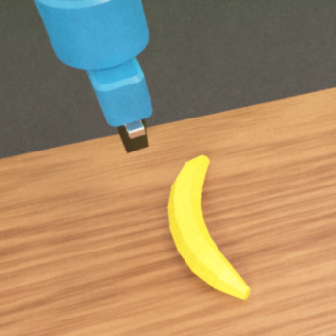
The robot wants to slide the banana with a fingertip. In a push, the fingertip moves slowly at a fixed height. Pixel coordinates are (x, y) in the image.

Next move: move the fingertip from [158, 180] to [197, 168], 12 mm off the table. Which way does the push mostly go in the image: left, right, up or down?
right

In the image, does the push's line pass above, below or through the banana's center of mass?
Above it

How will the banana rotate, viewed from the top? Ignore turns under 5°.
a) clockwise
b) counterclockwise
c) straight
a
